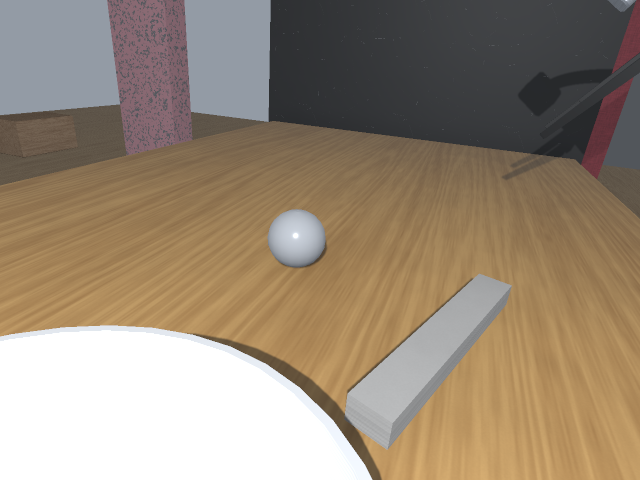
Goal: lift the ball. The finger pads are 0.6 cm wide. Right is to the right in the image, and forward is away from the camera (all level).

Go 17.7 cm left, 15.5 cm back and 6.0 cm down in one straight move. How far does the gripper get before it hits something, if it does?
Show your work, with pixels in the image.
Path of the gripper's tip: (544, 132) to (375, 242)
Height above the table: 8.1 cm to 2.1 cm
Nothing is in the way.
Answer: All the way
